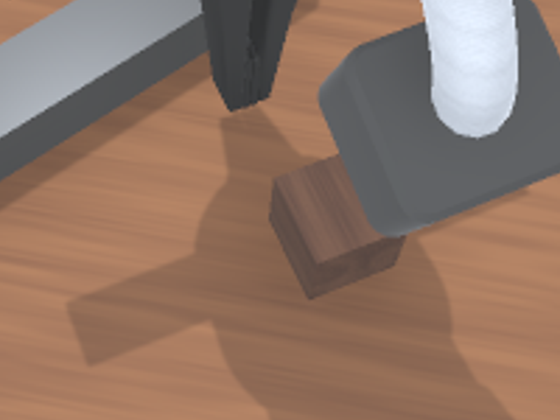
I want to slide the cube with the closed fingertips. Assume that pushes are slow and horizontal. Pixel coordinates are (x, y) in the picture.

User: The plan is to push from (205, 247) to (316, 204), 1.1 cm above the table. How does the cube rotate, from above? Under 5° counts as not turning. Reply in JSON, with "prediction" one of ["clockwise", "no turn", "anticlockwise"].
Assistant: {"prediction": "clockwise"}
